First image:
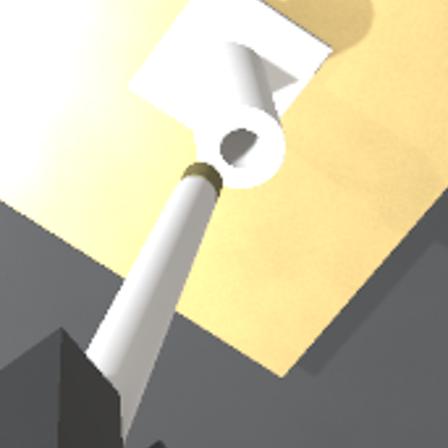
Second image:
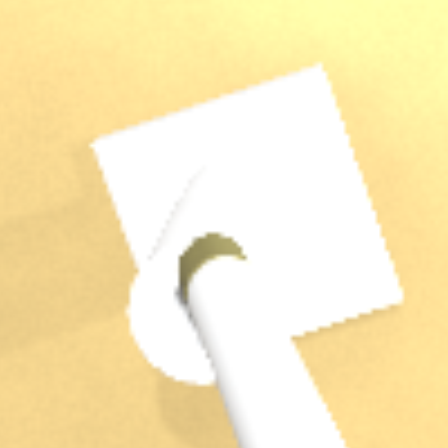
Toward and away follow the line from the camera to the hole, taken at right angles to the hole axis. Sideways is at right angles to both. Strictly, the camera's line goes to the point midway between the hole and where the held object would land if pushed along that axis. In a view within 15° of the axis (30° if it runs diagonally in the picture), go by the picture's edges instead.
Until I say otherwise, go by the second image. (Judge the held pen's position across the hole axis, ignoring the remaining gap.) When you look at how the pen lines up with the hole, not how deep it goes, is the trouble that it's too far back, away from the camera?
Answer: No
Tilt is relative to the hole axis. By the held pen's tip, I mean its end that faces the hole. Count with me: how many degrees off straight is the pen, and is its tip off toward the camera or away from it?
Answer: 7 degrees, away from the camera.
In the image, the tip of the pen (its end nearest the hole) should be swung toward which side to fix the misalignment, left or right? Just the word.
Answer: right
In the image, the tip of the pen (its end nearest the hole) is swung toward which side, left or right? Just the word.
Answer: left
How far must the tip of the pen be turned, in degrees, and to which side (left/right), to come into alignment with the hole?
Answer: 12 degrees, right
